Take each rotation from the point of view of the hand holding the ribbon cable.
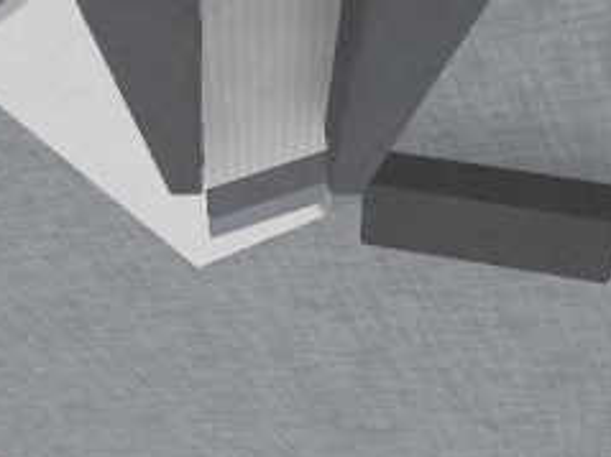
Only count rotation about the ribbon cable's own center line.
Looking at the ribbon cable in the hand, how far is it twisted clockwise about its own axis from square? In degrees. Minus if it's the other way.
-19
